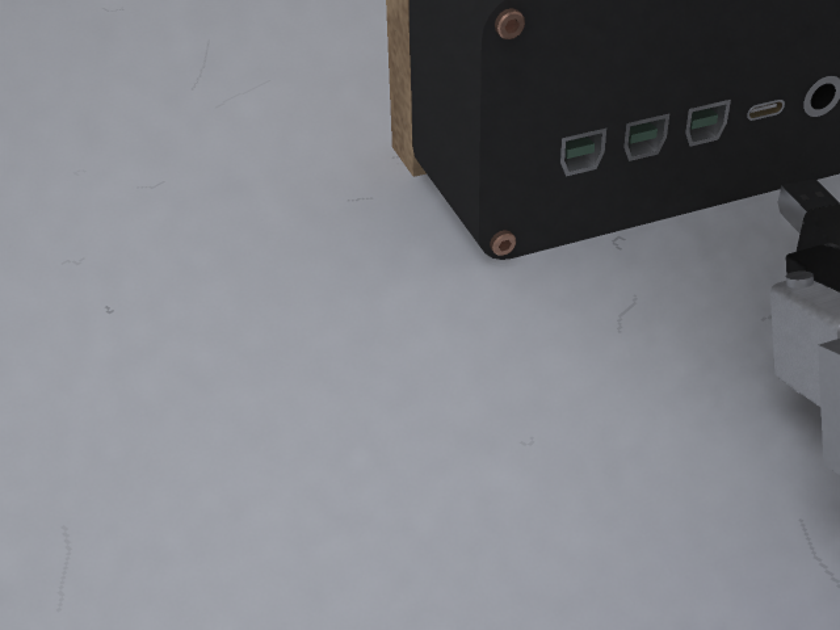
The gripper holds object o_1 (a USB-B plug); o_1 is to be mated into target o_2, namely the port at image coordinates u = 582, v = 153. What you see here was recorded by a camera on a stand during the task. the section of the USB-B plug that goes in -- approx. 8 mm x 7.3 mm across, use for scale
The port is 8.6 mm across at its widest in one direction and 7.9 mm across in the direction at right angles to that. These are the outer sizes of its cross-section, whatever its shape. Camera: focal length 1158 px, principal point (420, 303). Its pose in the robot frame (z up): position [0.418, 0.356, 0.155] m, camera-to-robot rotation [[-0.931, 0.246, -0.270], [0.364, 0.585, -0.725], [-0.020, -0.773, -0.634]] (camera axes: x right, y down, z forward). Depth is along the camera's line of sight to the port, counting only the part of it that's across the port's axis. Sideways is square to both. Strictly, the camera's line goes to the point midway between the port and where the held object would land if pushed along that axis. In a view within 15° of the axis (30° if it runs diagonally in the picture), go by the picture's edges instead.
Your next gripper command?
Swing the USB-B plug's back end 4° up in the image and 4° away from the camera, pivoting on its tip. Shift the USB-B plug 24 mm down in the image and 33 mm toward the camera. Then slide it straight in.

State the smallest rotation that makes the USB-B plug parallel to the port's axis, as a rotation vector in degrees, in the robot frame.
[0, 0, 6]

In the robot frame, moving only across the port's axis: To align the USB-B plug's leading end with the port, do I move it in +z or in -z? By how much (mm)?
+z, 8 mm

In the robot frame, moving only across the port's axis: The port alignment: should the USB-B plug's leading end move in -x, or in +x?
+x
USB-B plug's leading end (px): (794, 195)
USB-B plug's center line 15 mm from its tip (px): (832, 235)
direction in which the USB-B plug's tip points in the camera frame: [-0.27, -0.60, 0.75]
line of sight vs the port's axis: 43°
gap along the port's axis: 22 mm
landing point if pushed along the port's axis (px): (737, 146)
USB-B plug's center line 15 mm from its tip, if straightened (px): (839, 234)
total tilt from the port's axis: 6°
